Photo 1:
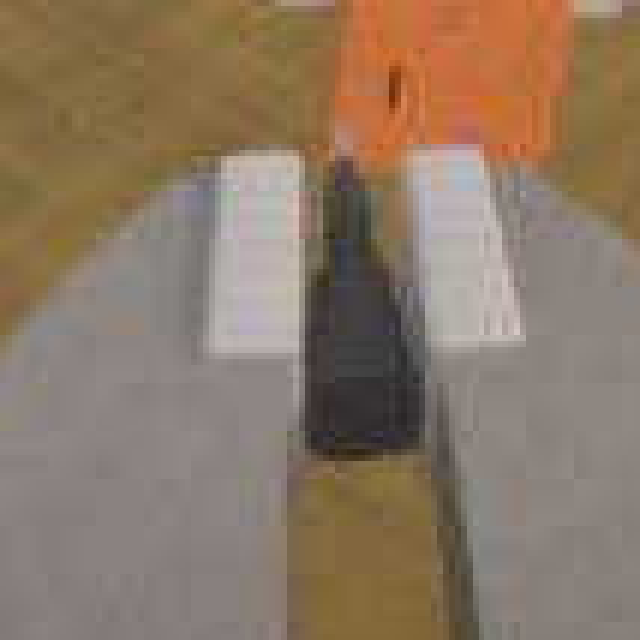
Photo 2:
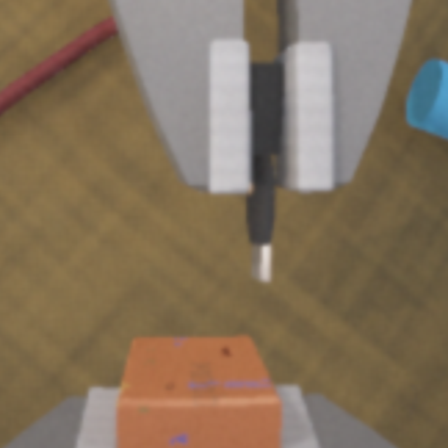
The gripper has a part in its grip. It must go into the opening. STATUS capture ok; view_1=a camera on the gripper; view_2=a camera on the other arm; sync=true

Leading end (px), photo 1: (344, 145)
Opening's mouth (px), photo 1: (394, 88)
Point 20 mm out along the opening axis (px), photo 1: (412, 221)
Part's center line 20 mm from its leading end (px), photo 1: (354, 297)
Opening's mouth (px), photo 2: (225, 351)
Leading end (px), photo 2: (259, 278)
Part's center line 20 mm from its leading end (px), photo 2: (260, 147)
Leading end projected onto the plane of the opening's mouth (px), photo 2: (258, 352)
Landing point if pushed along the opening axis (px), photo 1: (339, 72)
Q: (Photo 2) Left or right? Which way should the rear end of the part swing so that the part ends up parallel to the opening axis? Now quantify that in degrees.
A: 1 degree left
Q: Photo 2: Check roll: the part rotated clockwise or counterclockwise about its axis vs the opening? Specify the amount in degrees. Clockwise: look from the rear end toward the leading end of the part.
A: Can't tell exactly from this view: probably between 4 degrees clockwise and 24 degrees counterclockwise. A closer look or another angle would help.
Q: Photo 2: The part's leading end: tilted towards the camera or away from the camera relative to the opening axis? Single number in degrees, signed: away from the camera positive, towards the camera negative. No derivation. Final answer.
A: 2
